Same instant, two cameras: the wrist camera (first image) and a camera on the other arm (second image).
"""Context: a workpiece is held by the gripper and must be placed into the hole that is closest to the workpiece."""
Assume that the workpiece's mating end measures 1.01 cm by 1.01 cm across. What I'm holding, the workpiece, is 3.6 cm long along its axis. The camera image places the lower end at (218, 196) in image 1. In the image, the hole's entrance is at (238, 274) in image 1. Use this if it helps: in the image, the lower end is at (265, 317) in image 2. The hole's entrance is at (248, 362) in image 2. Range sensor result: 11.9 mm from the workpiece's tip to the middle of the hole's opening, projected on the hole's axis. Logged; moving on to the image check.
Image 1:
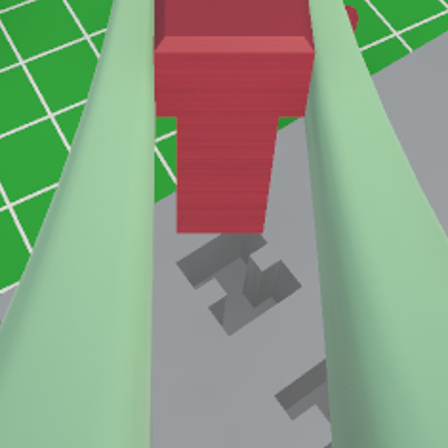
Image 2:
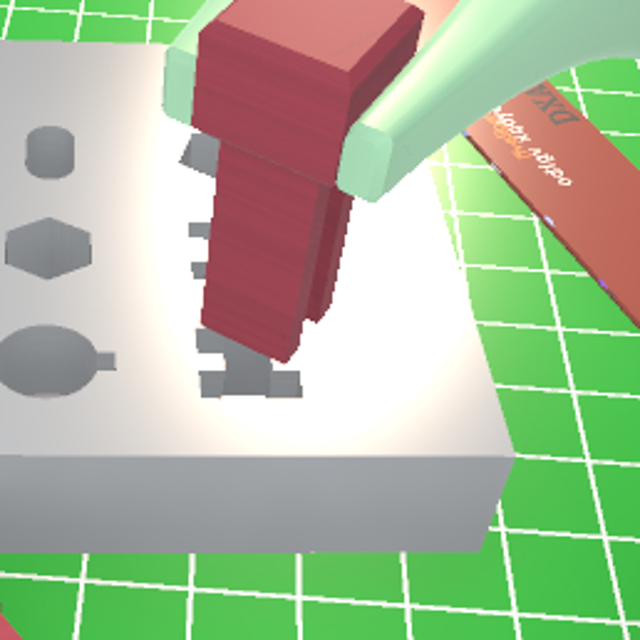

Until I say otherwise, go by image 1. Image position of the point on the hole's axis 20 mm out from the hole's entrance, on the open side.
(252, 196)

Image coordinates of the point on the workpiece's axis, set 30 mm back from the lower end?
(228, 32)

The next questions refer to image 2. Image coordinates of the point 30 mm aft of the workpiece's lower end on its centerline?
(305, 75)

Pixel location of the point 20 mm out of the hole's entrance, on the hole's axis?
(267, 224)

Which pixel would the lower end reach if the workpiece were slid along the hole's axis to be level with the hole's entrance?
(253, 396)

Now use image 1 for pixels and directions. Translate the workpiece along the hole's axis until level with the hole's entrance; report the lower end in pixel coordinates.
(212, 242)

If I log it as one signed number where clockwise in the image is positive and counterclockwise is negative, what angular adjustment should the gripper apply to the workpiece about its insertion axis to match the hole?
-34°

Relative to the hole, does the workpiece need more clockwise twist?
No.

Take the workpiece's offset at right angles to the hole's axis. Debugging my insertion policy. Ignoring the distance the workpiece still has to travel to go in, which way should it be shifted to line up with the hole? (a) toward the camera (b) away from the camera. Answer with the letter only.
a

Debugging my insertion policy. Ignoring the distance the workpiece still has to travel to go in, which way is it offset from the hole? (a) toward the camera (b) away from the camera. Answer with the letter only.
b

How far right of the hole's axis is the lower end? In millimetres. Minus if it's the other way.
-3.9

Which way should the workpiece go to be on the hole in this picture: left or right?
right

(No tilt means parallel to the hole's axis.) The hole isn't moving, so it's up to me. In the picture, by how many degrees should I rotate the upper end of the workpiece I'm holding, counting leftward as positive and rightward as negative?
-2°

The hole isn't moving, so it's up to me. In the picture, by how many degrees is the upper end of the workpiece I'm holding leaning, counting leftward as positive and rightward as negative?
2°

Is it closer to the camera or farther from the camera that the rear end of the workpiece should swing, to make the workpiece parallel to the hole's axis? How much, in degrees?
closer, 2°

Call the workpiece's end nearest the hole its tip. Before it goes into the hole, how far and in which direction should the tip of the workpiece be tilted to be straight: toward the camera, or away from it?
2° away from the camera
